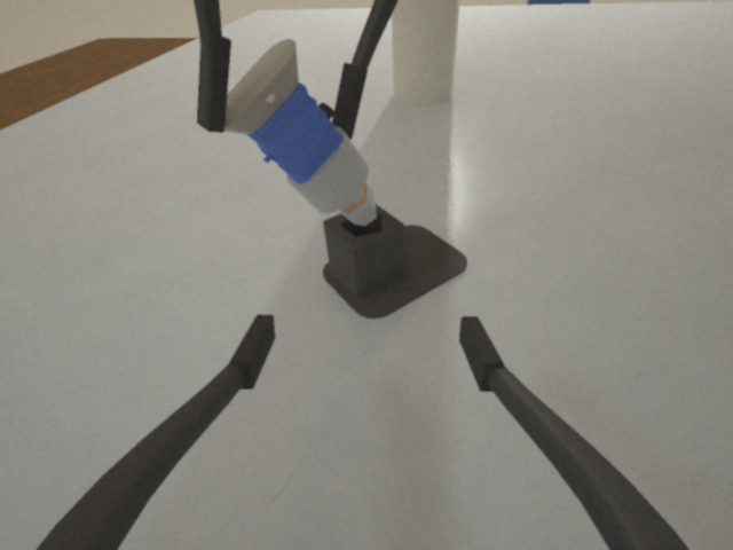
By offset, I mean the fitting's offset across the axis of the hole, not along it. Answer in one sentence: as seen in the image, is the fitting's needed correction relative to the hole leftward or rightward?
Its needed correction is leftward.

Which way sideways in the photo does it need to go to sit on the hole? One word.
left

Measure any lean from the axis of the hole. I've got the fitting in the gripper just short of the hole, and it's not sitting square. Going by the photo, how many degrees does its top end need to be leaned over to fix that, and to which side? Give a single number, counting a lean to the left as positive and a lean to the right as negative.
-26°

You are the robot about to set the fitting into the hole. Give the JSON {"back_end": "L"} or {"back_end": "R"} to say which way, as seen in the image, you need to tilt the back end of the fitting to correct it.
{"back_end": "R"}

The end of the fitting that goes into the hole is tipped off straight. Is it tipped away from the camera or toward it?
away

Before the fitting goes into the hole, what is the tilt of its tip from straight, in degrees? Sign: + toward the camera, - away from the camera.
-17°

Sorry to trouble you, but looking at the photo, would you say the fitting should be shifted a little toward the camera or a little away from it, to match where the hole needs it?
away

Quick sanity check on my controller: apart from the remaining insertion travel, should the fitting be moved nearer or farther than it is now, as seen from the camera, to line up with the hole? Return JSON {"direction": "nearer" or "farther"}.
{"direction": "farther"}
